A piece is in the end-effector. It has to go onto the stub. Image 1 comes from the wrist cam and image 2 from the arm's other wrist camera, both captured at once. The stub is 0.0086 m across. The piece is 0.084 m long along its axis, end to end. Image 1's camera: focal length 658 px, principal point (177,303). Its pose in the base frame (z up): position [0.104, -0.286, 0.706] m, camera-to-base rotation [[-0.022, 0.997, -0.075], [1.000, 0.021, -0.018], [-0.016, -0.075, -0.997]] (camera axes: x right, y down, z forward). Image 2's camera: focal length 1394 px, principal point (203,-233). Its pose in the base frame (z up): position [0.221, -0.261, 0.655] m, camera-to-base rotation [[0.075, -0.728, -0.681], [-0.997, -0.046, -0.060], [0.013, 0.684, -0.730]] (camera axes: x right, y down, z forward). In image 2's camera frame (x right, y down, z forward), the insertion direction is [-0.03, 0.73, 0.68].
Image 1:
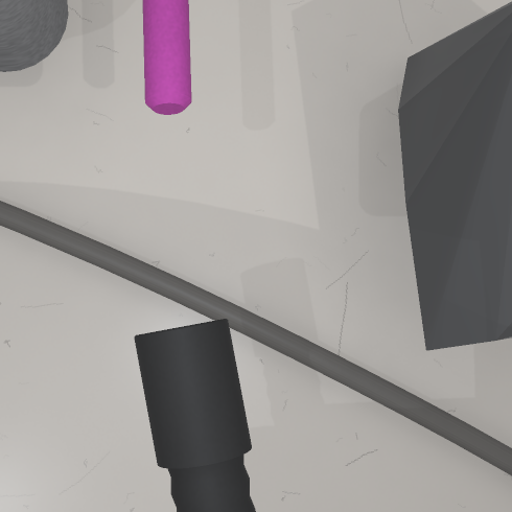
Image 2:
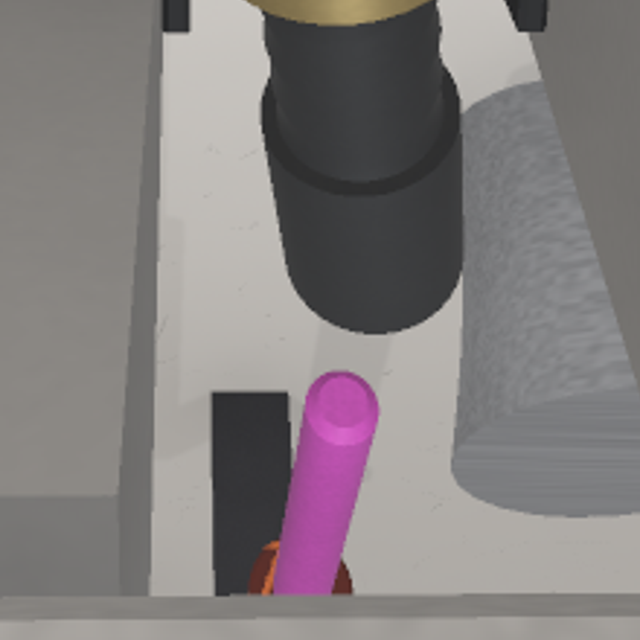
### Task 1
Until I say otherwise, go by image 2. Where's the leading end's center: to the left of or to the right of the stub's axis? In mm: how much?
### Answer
left, 0.4 mm
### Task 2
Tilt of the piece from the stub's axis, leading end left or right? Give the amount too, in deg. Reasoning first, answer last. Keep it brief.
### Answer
Leading end at (373,250)
30 mm back along its center line: (354,54)
If it were straight, that would be at (414,64)
The difference has a component of 60.9 px left
At about 12.67 px/mm, that's 60.9 / 12.67 = 4.8 mm
Its rear end leans asin(4.8 / 30) = 9° that way, so its leading end points right
So: right, 9°
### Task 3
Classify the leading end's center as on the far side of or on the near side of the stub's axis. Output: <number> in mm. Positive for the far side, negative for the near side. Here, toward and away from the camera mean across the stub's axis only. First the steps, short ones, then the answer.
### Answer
Image 2: leading end at (373,250), stub at (343,402)
Image 1: leading end at (180,326), stub at (168,109)
Let g be the gap along the axis, d the offset away from image 2's camera, and s the offset to the right in image 2
s ≈ -0.4 mm
In image 2 it looks 13.5 mm out along the axis: 0.4 g + 0.92 d = 13.5
In image 1 it looks 36.8 mm out along the axis: 0.93 g + 0.34 d - 0.1 s = 36.8
Solving: g = 40.6 mm, d = -3.0 mm
So: -3.0
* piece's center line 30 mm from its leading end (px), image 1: (212,496)
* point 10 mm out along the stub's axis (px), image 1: (170,162)
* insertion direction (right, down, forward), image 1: [-0.03, -1.00, 0.08]
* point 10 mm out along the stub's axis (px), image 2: (351,364)
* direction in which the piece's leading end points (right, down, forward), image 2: [0.13, 0.75, 0.65]
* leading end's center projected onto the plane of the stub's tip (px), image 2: (335,424)
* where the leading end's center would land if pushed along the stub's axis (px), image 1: (174,103)
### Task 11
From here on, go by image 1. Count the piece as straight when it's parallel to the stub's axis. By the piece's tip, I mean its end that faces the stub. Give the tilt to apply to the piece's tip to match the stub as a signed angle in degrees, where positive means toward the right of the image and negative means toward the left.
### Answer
+9°
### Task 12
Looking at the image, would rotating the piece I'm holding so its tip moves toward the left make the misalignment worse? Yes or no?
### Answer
Yes
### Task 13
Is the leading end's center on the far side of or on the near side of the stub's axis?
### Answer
near side
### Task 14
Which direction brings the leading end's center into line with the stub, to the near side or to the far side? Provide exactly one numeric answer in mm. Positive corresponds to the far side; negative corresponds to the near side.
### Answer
2.5
